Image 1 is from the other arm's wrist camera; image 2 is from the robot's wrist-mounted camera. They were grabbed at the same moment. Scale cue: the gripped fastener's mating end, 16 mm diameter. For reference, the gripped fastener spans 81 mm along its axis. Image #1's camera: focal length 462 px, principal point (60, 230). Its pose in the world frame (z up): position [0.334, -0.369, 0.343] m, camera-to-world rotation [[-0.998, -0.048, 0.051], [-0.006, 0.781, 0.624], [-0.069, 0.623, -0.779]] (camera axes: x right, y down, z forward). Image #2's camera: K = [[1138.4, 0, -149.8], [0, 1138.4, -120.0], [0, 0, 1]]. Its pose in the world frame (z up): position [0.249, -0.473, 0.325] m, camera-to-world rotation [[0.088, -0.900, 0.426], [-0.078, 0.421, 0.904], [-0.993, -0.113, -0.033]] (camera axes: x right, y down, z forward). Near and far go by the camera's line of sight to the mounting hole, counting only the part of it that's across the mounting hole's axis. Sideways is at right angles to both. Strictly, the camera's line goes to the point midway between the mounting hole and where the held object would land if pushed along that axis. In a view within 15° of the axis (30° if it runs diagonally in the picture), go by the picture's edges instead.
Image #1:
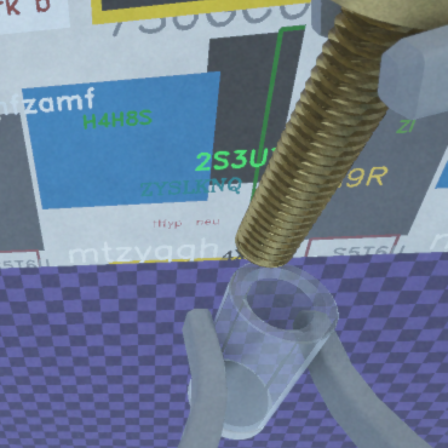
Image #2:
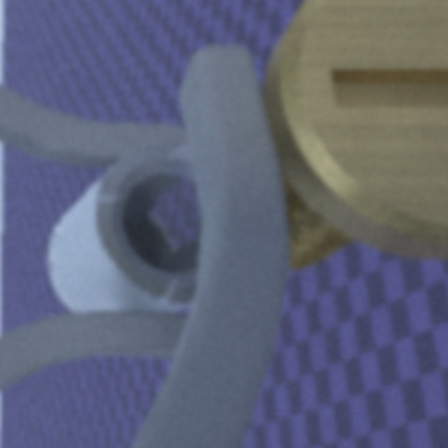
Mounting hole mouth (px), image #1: (282, 297)
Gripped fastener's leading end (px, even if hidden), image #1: (262, 245)
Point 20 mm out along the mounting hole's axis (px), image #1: (312, 242)
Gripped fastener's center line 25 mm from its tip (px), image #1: (298, 181)
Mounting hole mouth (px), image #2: (174, 220)
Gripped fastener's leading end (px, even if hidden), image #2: (281, 221)
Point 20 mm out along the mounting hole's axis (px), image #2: (206, 198)
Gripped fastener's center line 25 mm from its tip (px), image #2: (316, 192)
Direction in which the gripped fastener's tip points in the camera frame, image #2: [0.14, 0.43, 0.89]
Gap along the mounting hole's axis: 1.0 mm
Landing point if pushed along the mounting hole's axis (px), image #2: (279, 222)
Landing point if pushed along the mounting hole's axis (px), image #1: (261, 248)
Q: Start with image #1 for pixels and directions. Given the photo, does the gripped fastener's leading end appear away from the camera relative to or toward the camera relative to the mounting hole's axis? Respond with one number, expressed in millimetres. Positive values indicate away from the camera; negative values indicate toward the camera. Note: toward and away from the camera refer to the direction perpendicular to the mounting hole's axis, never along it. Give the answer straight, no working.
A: +14.2
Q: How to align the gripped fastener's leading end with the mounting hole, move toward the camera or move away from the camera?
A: Toward
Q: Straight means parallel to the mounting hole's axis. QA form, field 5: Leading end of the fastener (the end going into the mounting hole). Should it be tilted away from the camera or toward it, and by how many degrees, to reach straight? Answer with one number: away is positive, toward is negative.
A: -6.0°
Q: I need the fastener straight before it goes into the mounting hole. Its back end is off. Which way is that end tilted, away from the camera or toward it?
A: Toward the camera.
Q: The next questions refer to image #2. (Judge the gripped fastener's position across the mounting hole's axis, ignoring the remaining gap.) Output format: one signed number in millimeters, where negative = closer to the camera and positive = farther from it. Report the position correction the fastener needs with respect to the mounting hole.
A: -15.1
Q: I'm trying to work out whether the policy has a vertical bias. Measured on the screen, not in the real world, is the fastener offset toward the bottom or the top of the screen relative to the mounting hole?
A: Bottom
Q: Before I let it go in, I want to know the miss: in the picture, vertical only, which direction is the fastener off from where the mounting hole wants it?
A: Down
